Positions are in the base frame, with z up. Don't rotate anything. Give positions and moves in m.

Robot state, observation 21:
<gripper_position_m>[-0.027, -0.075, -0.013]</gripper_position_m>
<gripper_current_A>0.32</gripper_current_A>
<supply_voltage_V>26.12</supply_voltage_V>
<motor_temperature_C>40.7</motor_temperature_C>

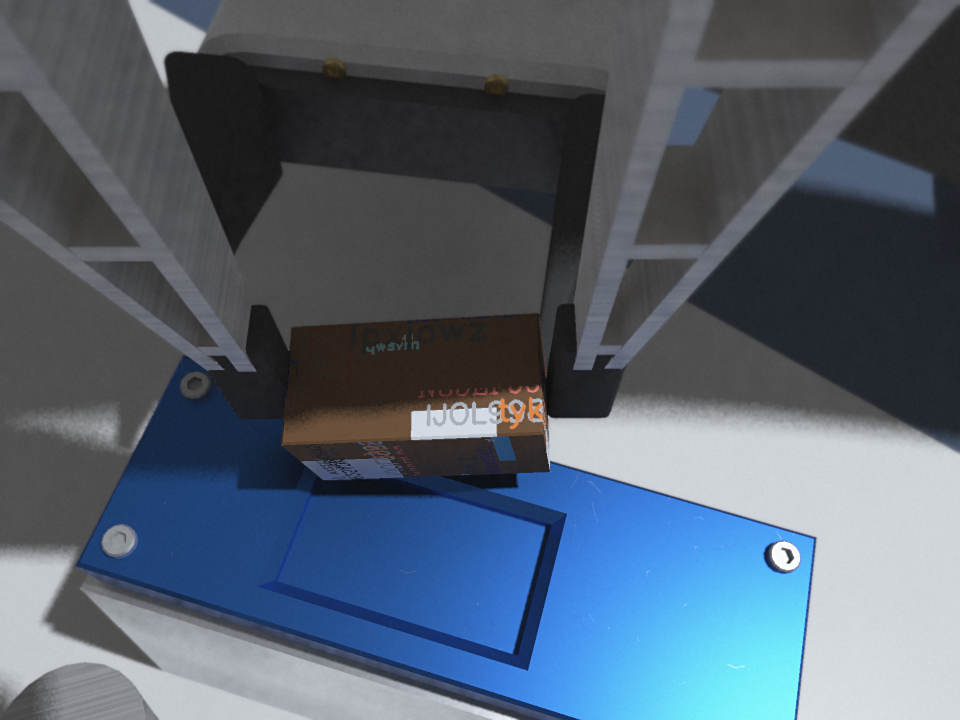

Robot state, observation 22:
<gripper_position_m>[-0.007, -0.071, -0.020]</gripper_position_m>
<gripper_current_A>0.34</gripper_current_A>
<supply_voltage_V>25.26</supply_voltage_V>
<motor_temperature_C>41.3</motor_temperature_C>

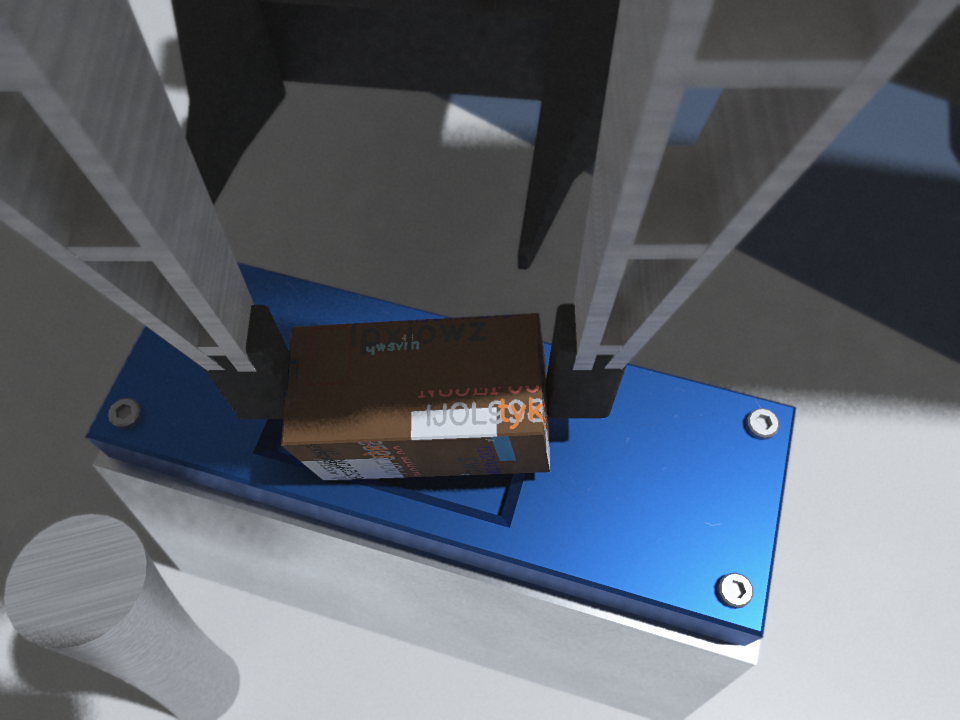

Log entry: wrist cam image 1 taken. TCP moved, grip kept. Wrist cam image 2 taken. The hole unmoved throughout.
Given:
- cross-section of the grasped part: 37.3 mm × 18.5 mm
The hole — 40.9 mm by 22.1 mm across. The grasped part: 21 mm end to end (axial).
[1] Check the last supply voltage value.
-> 25.26 V

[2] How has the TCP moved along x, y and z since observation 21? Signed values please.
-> [0.020, 0.004, -0.007]

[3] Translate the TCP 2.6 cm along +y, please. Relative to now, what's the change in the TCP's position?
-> [0.000, 0.026, 0.000]
